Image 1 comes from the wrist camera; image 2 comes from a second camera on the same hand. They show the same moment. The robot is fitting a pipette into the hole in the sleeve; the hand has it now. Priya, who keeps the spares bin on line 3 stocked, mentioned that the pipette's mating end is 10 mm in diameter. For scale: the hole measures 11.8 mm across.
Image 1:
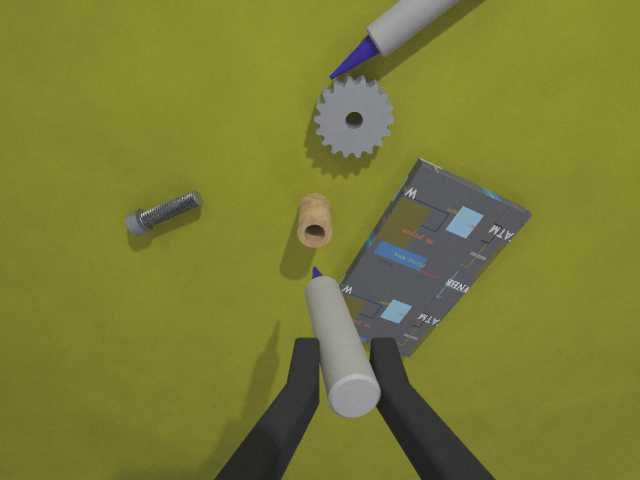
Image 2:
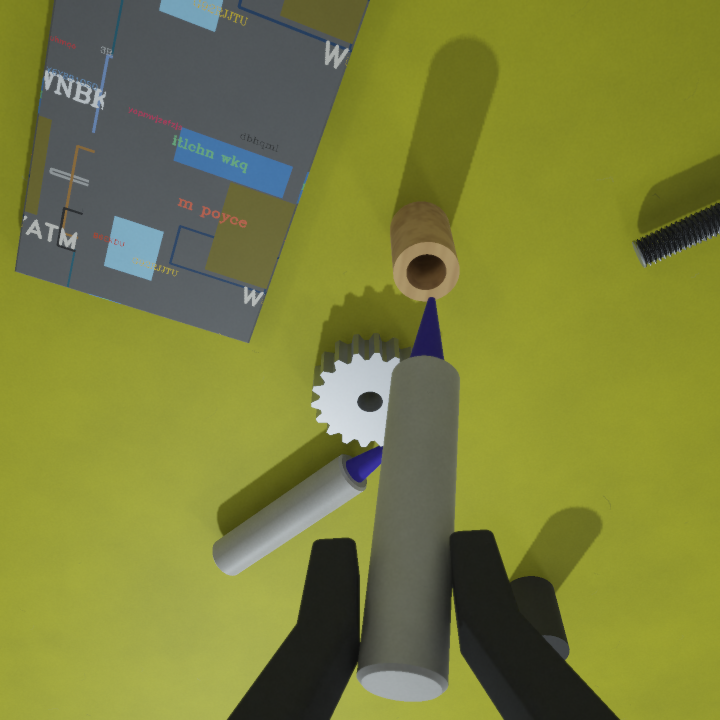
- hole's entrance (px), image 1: (314, 233)
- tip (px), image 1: (314, 268)
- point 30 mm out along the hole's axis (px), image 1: (314, 265)
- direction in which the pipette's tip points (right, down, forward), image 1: [-0.14, -0.34, 0.93]
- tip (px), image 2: (431, 299)
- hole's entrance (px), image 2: (426, 272)
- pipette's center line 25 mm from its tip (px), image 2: (426, 370)
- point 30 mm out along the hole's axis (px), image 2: (434, 325)
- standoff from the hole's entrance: 25.5 mm
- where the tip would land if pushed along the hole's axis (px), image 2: (424, 256)
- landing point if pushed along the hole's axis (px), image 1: (315, 241)
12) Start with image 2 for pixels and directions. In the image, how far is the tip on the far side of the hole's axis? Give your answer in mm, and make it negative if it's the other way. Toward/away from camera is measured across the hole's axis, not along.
-5.2
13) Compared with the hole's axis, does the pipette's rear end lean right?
no
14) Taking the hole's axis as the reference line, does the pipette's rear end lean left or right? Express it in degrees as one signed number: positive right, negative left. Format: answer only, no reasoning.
-9
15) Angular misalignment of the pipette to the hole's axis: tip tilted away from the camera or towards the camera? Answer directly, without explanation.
towards
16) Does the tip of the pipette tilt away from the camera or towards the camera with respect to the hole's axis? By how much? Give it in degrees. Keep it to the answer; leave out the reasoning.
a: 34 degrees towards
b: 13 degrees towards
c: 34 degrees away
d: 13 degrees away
b
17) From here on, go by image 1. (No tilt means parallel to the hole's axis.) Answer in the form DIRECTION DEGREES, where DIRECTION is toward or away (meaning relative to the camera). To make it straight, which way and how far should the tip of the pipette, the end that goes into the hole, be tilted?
toward 14
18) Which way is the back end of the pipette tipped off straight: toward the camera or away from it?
The back end is tipped toward the camera.
